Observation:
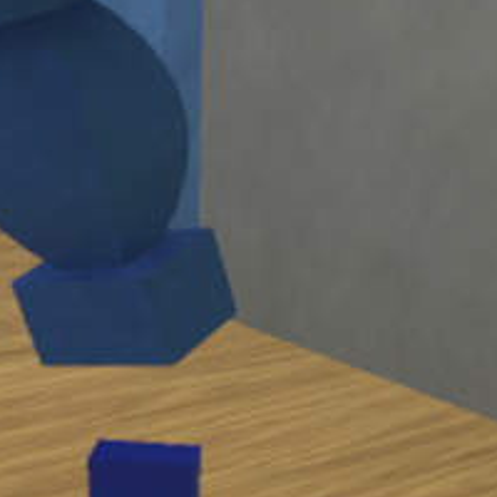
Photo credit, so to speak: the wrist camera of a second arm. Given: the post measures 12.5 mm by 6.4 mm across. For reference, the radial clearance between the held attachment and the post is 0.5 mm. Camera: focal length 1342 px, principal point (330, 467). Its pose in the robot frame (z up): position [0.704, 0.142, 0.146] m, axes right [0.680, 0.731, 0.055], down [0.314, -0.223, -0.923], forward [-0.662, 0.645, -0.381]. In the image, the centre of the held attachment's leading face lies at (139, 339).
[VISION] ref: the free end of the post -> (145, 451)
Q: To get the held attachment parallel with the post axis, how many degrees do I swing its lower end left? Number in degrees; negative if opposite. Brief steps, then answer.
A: Lower end at (139, 339)
30 mm back along its center line: (57, 93)
If it were straight, that would be at (139, 81)
The difference has a component of 82.6 px left
At about 9.18 px/mm, that's 82.6 / 9.18 = 9.0 mm
Its top leans asin(9.0 / 30) = 17° that way, so its lower end points right
Answer: 17
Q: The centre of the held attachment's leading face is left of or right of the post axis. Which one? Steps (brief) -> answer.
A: Lower end at (139, 339), post at (145, 451)
Gap along the axis ≈ 11.6 mm
Pushed straight on, it lands at (139, 429)
Its miss has a component of 5.8 px left
Scale that way ≈ 8.36 px/mm
Offset = 5.8 / 8.36 = 0.7 mm
Answer: Left
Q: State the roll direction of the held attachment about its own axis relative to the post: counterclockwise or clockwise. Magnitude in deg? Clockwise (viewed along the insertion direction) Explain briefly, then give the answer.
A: Across its lower end, its midline runs from (74, 340) to (209, 338)
Matched to the post, that would run from (58, 357) to (222, 321)
So it's rolled about 27° clockwise
Answer: Clockwise, 27°
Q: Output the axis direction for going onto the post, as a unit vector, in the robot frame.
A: [0.00, 0.00, -1.00]
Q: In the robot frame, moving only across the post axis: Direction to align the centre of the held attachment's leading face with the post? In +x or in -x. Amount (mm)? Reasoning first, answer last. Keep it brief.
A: Move right ≈ 0.7 mm, along [0.58, 0.81, 0.00]
Move away from the camera ≈ -7.3 mm, along [-0.81, 0.58, 0.00]
x: 0.7 × 0.58 + -7.3 × -0.81 = 6.3 mm
Answer: +x, 6.3 mm
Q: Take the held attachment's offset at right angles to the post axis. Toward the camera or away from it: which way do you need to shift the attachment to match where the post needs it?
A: Toward
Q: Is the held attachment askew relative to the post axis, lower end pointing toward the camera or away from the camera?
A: Away
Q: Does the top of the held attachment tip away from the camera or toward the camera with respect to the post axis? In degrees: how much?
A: Toward, 3°
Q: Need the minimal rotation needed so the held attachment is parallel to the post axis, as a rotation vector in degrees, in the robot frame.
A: [-16, 8, 0]
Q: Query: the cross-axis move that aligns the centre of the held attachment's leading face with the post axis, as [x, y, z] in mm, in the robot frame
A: [6.4, -3.7, 0.0]
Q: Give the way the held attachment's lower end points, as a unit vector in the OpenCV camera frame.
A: [0.24, 0.86, 0.45]
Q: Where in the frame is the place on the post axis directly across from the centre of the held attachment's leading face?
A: (145, 358)
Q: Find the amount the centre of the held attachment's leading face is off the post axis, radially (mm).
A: 7.4 mm
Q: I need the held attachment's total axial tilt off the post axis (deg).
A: 18°
